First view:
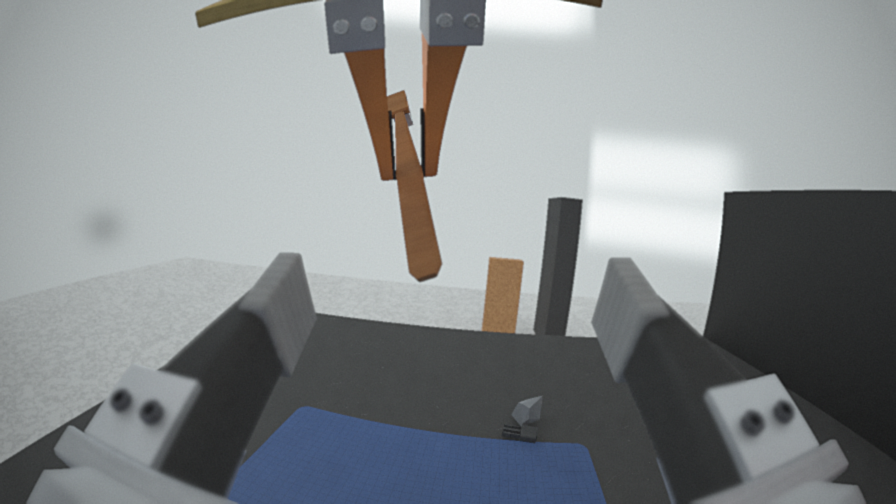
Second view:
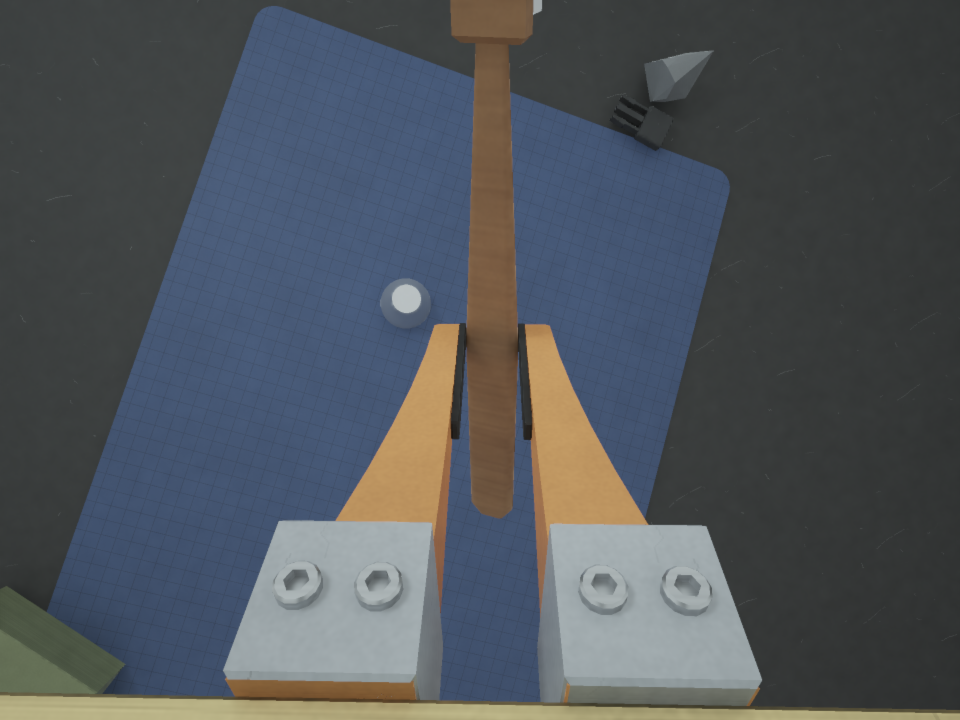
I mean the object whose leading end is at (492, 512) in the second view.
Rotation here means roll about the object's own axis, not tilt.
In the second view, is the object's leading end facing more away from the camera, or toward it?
away
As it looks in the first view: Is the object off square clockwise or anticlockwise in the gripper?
anticlockwise
